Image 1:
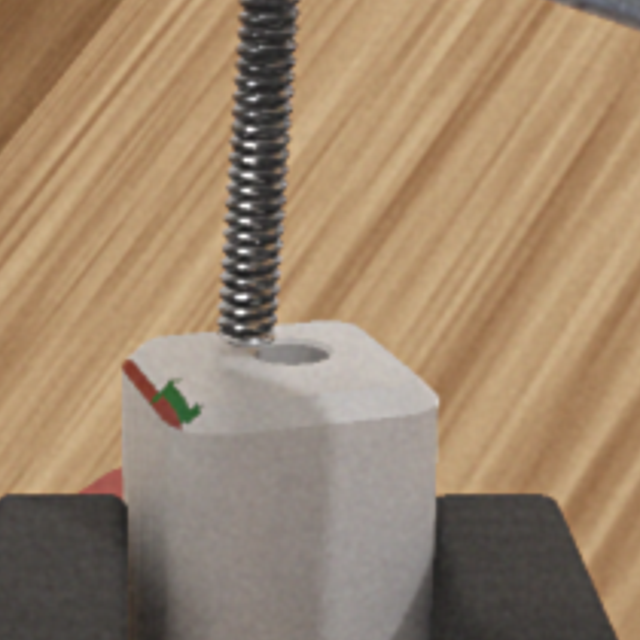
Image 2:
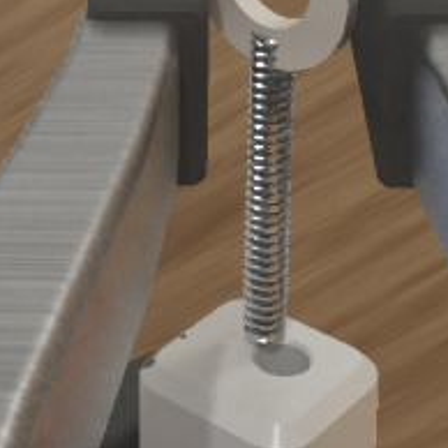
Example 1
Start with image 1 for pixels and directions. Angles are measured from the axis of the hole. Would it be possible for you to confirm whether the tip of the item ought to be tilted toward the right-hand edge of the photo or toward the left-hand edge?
It ought to be tilted toward the right-hand edge.
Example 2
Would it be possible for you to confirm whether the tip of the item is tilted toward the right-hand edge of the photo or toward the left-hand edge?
It is tilted toward the left-hand edge.
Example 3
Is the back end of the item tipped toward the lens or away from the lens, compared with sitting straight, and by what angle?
Toward the lens, 2°
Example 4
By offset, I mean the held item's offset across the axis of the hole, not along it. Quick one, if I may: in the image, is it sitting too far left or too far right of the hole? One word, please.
left
